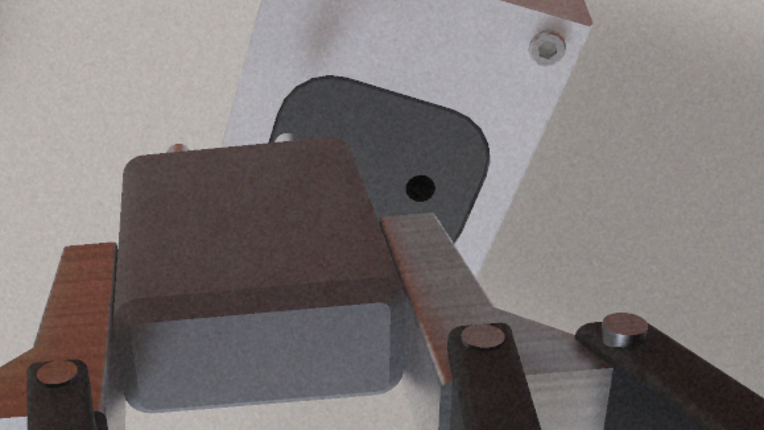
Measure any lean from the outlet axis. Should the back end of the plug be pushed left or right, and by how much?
Left, 13°

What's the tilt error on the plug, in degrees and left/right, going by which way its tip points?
13° left

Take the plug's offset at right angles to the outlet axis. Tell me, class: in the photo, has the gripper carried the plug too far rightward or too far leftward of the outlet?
It has carried it too far leftward.

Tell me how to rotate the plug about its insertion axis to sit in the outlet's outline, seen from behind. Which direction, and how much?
Clockwise, 19 degrees

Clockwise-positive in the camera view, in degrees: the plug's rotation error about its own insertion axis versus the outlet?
-19°

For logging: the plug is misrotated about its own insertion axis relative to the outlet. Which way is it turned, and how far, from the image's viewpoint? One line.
counterclockwise 19 degrees

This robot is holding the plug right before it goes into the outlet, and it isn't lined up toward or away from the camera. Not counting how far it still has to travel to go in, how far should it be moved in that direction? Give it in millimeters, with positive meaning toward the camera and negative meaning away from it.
-1.9 mm

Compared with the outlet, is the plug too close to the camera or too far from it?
Too close

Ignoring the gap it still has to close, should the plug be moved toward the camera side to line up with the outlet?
No
